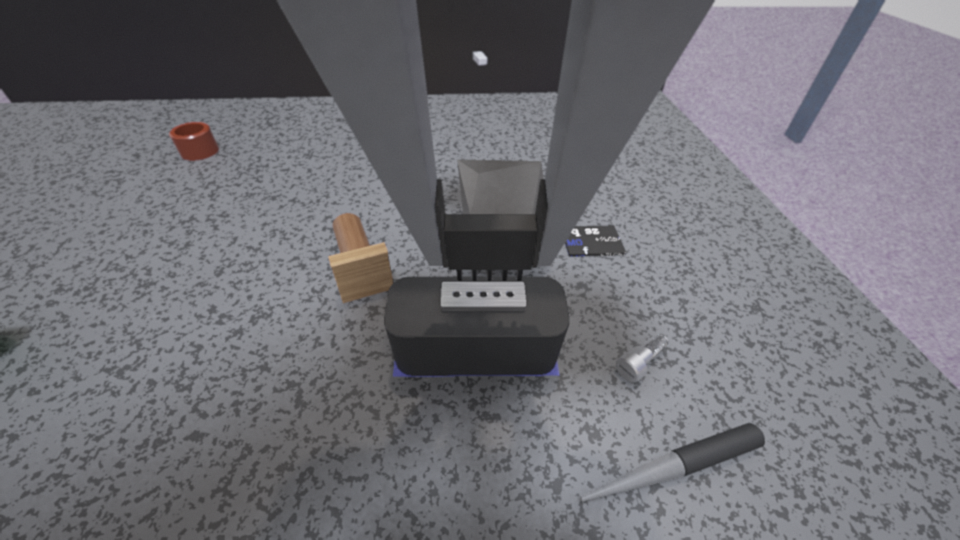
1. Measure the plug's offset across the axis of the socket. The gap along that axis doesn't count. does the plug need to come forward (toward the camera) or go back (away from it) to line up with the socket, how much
back, 4.9 mm
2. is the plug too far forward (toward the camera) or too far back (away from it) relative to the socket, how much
too far forward, 4.9 mm
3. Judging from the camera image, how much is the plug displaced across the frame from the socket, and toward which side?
1.9 mm toward the right
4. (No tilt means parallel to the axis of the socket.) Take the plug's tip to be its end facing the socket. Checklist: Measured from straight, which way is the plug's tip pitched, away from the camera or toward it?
The tip is pitched 6° away from the camera.
